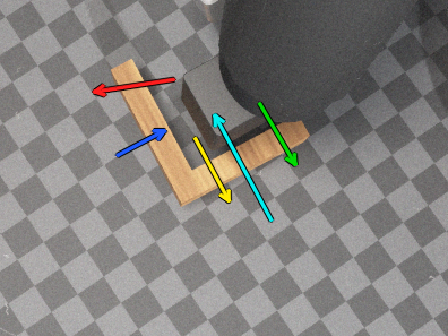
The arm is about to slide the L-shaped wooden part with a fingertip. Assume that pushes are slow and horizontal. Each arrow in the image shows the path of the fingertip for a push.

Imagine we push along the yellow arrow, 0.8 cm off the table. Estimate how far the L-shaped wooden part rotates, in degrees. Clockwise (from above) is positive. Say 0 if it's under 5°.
0

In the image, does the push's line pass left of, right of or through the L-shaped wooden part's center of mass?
Through it

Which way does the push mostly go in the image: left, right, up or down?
down

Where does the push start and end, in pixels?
From [195, 138] to [228, 200]
